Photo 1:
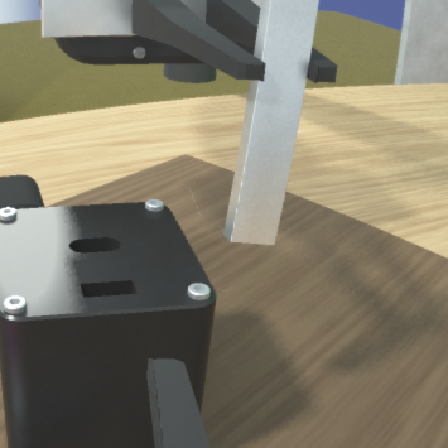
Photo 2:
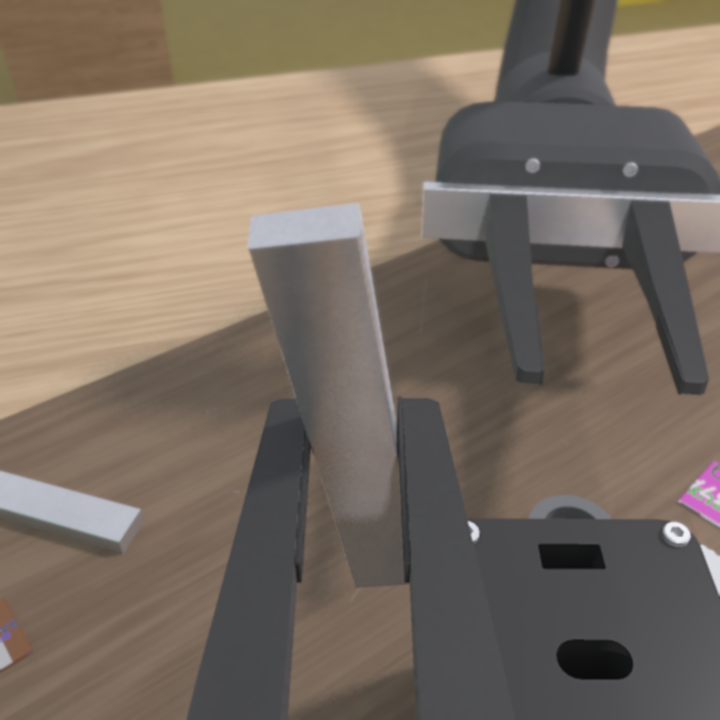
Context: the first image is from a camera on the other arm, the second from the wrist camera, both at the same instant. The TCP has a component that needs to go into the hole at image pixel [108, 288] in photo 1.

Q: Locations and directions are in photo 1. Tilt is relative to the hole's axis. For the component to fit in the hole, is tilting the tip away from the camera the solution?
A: Yes

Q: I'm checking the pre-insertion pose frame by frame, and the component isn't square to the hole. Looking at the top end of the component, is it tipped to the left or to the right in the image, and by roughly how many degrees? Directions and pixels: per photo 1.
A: To the right, about 5°

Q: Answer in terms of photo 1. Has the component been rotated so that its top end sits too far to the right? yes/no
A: yes

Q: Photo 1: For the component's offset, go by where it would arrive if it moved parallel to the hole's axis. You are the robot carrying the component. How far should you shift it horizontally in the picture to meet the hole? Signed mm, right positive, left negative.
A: -38 mm

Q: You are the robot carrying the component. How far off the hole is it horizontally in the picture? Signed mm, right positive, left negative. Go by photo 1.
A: +38 mm

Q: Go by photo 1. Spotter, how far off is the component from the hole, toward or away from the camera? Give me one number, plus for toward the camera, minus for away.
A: -21 mm

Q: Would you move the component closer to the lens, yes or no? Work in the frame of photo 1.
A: Yes

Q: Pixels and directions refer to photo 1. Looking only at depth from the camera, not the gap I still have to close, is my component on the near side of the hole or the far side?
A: It's on the far side.
